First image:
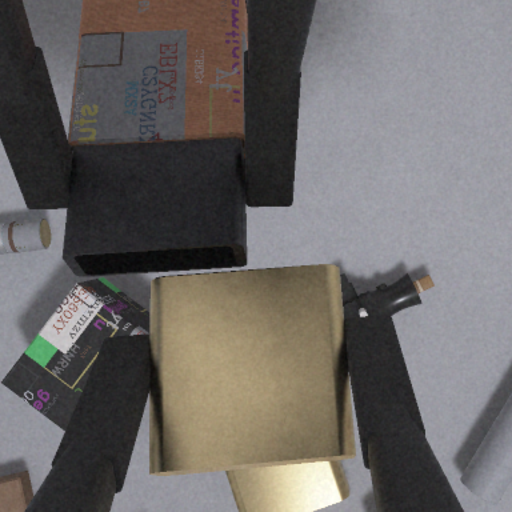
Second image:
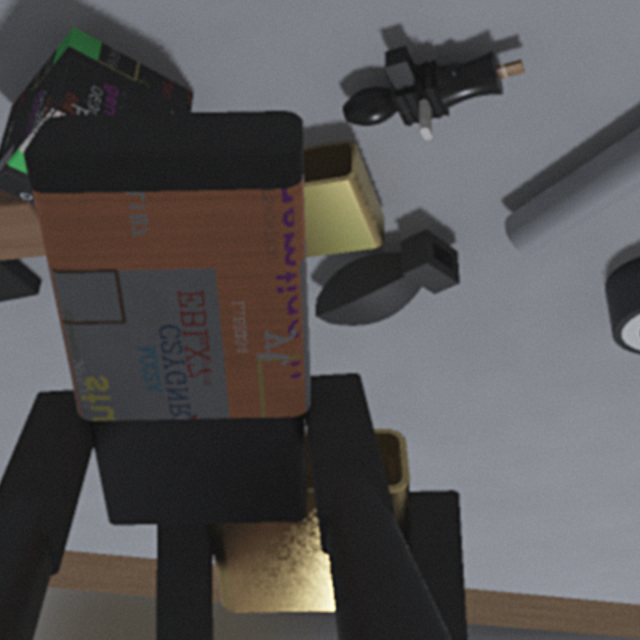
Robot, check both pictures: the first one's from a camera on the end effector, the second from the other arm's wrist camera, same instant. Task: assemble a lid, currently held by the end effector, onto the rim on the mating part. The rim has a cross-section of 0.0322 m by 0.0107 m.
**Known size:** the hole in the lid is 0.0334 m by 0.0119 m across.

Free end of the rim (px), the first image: (157, 261)
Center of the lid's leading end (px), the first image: (247, 280)
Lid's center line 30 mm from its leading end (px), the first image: (254, 440)
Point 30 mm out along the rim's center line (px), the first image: (151, 427)
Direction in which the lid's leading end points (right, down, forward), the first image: [-0.09, -0.92, 0.37]
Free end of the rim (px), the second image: (210, 499)
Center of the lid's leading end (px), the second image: (305, 460)
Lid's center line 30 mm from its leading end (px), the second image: (312, 563)
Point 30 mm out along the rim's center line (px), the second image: (224, 617)
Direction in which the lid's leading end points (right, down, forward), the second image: [-0.03, -0.80, -0.60]
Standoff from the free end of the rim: 1.0 mm
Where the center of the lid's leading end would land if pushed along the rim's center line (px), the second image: (305, 456)
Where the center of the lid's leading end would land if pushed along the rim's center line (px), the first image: (247, 275)

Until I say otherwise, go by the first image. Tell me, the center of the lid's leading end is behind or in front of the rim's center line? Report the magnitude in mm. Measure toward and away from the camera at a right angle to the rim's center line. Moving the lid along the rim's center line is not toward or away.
Behind, 7.3 mm

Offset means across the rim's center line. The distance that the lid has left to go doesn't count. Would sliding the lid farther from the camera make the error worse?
Yes

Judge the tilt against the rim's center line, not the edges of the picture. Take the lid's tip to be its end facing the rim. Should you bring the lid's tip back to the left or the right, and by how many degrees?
The right, 2°

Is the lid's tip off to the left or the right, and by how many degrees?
The left, 2°

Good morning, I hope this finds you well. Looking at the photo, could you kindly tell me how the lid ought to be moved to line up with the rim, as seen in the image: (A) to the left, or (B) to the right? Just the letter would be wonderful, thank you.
A

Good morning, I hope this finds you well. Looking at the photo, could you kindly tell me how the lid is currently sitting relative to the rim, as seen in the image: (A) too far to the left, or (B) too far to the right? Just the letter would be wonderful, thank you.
B

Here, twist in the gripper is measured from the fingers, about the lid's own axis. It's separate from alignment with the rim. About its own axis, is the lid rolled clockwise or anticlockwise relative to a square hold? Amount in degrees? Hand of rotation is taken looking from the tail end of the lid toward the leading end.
0 deg

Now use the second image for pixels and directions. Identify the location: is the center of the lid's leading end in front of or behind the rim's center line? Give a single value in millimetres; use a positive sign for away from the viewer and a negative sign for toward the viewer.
7.8
